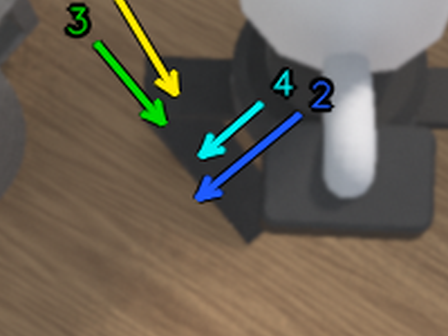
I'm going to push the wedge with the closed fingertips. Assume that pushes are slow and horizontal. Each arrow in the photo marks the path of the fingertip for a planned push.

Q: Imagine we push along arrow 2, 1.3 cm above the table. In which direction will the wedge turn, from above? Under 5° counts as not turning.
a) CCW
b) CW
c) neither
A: b
